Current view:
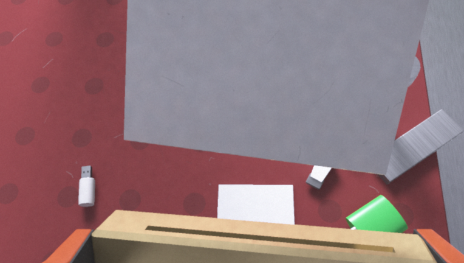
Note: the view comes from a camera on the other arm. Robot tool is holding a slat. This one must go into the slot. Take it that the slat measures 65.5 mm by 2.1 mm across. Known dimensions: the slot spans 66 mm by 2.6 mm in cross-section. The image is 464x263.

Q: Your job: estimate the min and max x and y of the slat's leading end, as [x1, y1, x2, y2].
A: [126, 138, 382, 175]
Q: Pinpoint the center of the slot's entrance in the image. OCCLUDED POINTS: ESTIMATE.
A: [263, 238]
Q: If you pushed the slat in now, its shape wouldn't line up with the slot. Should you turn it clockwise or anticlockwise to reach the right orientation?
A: Turn it clockwise.
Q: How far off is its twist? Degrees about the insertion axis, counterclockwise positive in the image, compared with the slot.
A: +4
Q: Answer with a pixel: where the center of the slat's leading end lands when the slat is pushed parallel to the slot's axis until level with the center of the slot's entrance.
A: [250, 237]
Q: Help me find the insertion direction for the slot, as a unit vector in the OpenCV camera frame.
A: [0.00, 0.96, 0.28]
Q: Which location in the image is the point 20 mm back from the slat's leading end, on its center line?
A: [262, 76]
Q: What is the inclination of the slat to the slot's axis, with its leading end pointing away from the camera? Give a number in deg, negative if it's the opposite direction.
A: 1
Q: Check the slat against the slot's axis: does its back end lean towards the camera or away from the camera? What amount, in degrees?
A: 1° towards
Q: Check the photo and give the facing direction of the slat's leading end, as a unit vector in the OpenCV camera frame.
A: [-0.10, 0.95, 0.30]
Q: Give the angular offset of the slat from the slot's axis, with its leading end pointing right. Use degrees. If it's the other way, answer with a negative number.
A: -6
